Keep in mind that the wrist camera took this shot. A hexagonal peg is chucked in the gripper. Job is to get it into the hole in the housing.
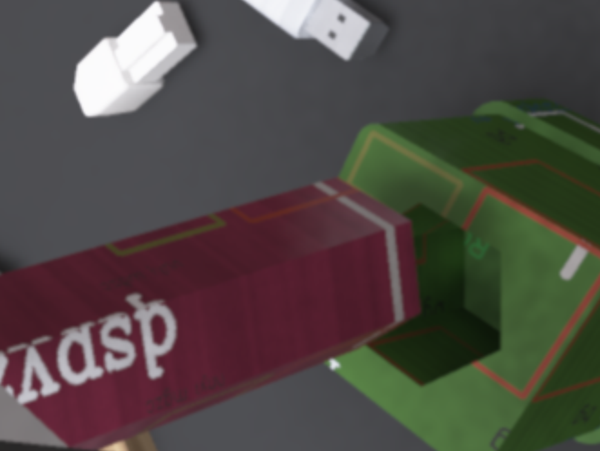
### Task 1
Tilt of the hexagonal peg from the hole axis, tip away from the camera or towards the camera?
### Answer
towards
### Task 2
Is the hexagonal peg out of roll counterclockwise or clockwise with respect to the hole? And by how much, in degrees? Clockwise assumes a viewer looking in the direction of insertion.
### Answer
counterclockwise, 1.1°
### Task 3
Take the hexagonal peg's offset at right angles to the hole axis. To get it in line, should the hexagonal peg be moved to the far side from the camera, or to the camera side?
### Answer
To the far side from the camera, 5.5 mm.
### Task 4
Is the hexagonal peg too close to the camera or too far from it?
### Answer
Too close
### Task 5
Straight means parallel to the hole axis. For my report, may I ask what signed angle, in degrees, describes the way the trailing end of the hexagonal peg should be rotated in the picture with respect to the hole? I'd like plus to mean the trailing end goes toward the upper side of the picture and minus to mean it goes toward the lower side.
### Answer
+6.0°
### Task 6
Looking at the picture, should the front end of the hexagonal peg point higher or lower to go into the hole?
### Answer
lower
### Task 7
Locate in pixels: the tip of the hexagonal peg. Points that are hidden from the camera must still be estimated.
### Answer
(353, 262)
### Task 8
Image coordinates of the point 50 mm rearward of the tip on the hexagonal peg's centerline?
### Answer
(61, 361)
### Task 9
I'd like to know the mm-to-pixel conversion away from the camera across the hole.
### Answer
6.1
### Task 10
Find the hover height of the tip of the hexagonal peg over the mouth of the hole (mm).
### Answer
20.8 mm
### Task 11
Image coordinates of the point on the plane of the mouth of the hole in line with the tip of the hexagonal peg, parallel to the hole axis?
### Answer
(444, 245)
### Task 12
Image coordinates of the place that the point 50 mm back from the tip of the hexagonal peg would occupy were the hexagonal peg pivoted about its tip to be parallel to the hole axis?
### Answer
(73, 313)
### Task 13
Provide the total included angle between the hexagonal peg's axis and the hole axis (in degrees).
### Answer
7.8°
